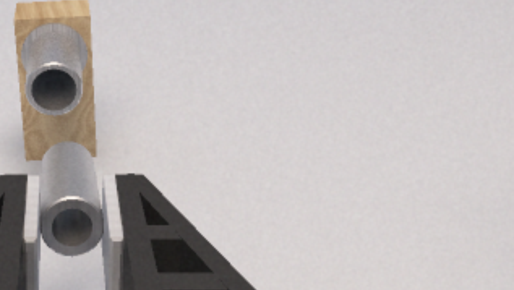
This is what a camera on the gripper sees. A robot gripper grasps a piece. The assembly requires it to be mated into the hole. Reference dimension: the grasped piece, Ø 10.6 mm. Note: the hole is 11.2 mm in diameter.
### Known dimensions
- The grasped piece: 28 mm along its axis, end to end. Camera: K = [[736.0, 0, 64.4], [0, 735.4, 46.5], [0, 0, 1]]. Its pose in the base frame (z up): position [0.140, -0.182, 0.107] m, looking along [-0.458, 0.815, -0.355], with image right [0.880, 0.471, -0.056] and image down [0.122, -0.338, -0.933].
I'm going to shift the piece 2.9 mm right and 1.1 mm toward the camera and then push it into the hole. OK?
No. That move goes the wrong way. Swing the piece's back end 9° away from the camera, pivoting on its leading end. Move the piece 2.9 mm left and 1.1 mm toward the camera. Then guide it straight in.
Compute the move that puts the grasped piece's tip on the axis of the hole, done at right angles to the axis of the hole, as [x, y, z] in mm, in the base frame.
[-2.5, -1.4, 1.2]
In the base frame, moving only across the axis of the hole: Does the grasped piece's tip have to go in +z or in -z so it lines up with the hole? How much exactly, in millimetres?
+z, 1.2 mm
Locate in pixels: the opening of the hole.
(53, 90)
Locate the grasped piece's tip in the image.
(67, 166)
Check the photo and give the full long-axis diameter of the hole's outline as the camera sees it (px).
45 px
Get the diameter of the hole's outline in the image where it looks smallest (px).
41 px
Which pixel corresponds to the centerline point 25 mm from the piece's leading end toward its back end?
(71, 220)
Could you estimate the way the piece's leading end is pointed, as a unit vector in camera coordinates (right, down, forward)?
[-0.02, -0.20, 0.98]
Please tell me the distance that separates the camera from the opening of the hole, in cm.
18.0 cm
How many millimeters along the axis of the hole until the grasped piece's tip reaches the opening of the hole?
35.2 mm
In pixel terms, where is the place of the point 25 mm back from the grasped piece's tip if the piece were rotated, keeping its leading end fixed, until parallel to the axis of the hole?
(69, 241)
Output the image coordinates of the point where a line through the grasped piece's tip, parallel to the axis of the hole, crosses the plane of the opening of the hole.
(65, 93)
